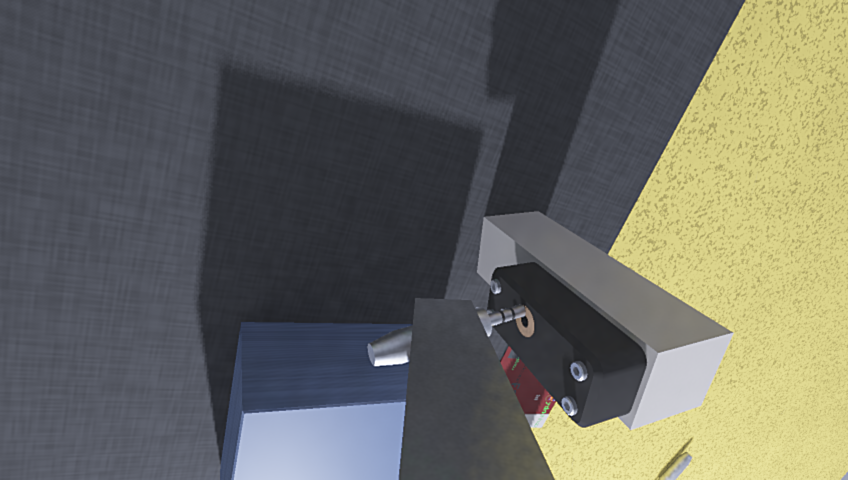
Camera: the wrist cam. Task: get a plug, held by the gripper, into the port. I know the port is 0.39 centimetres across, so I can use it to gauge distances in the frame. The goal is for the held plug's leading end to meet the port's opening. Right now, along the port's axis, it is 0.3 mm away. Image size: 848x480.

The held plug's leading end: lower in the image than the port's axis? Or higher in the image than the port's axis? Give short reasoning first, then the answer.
Tip at [523, 309], port at [524, 321]
Gap along the axis ≈ 0.3 mm
Pushed straight in, it lands at [523, 309]
Its miss has a component of 11.3 px up in the image
Scale that way ≈ 3.48 px/mm
Offset = 11.3 / 3.48 = 3.2 mm
Answer: higher
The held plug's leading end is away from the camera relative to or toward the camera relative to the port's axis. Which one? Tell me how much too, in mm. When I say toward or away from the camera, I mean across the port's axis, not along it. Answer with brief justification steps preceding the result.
Tip at [523, 309], port at [524, 321]
Gap along the axis ≈ 0.3 mm
Pushed straight in, it lands at [523, 309]
Its miss has a component of 1.9 px toward the camera
Scale that way ≈ 1.82 px/mm
Offset = 1.9 / 1.82 = 1.0 mm
Answer: toward, 1.0 mm
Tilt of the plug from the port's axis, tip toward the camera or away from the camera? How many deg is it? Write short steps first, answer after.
Tip at [523, 309]
30 mm back along its center line: [432, 336]
If it were straight, that would be at [428, 328]
The difference has a component of 1.9 px toward the camera
At about 1.25 px/mm, that's 1.9 / 1.25 = 1.5 mm
Its back end leans asin(1.5 / 30) = 3° that way, so its tip points away from the camera
Answer: away, 3°
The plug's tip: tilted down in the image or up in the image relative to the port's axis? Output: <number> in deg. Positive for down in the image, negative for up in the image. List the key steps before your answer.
Tip at [523, 309]
30 mm back along its center line: [432, 336]
If it were straight, that would be at [428, 328]
The difference has a component of 8.8 px down in the image
At about 3.83 px/mm, that's 8.8 / 3.83 = 2.3 mm
Its back end leans asin(2.3 / 30) = 4° that way, so its tip points up in the image
Answer: -4
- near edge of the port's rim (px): [528, 320]
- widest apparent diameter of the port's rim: 14 px
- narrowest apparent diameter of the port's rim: 7 px
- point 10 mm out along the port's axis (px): [495, 327]
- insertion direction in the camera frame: [0.93, -0.11, 0.35]
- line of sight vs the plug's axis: 55°
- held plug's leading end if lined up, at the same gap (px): [523, 321]
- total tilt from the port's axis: 5°
